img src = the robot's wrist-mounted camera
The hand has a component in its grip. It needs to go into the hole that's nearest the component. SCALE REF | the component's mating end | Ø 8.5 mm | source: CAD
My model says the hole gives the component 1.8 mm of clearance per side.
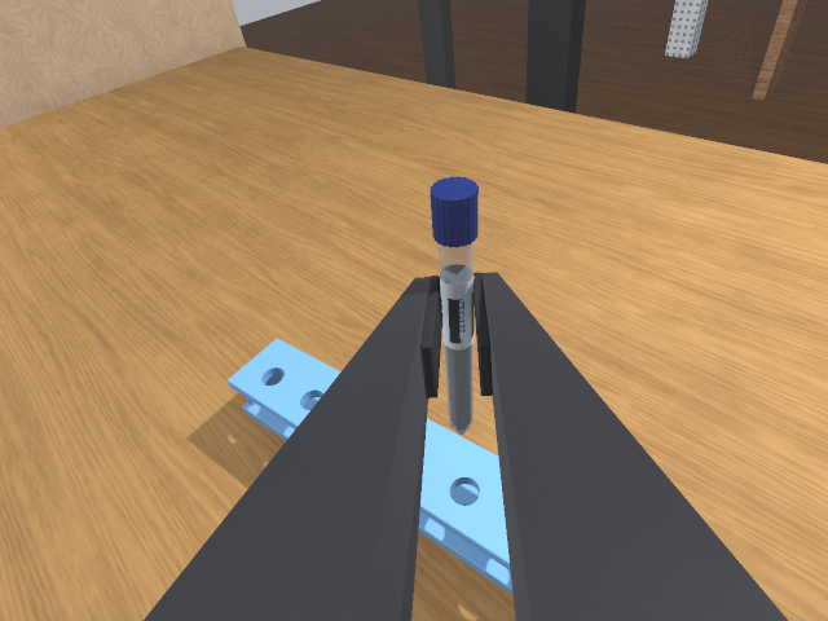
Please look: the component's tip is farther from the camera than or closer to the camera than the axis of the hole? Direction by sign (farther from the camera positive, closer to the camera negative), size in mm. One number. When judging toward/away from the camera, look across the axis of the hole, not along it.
-0.8
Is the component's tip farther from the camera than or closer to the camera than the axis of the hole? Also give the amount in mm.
0.8 mm closer
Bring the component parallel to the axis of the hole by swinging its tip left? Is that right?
no
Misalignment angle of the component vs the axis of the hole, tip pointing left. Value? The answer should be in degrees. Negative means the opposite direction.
2
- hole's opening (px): (464, 491)
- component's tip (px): (461, 432)
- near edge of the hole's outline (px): (466, 505)
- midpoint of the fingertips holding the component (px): (457, 294)
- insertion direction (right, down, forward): [0.12, 0.73, 0.67]
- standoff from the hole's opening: 42.5 mm
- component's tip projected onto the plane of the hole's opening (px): (467, 492)
